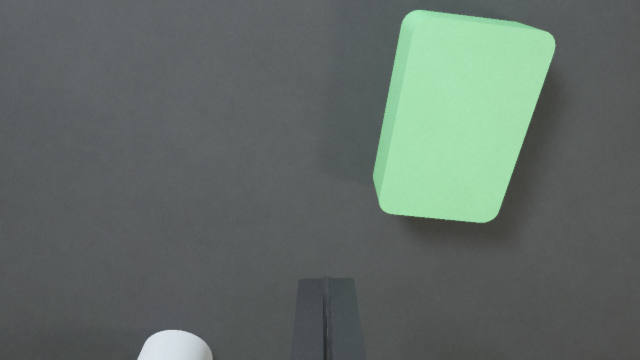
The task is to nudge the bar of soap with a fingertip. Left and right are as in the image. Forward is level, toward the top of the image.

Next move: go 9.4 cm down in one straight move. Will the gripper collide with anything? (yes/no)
yes
